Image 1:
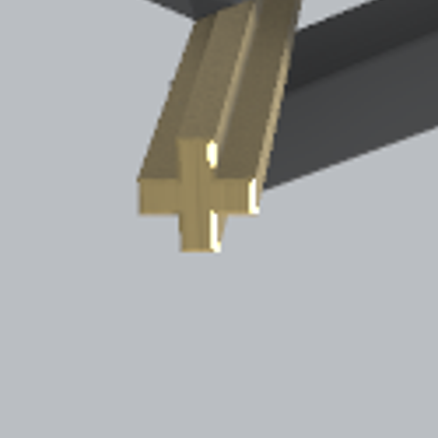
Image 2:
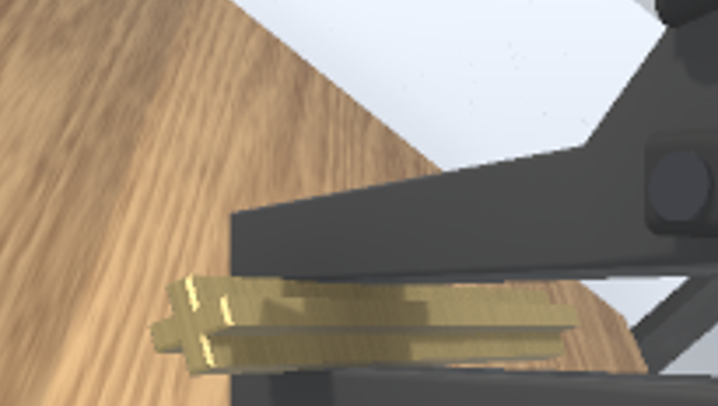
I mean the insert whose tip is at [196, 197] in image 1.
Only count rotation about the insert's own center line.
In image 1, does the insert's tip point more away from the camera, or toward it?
Toward
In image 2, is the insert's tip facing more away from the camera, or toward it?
Away
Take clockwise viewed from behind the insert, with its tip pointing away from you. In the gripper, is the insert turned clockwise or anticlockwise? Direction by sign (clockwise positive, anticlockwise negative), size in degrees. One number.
-18
